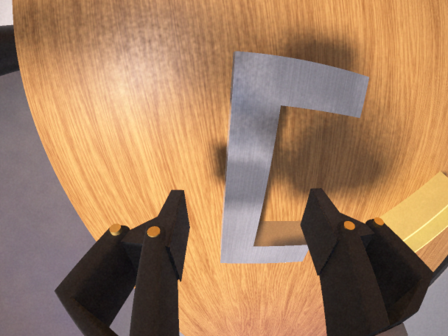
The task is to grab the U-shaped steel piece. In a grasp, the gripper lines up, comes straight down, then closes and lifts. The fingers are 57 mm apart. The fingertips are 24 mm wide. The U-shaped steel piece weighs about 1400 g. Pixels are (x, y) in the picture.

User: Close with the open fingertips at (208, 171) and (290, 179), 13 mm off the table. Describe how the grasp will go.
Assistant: It's held firmly, and lifts cleanly.
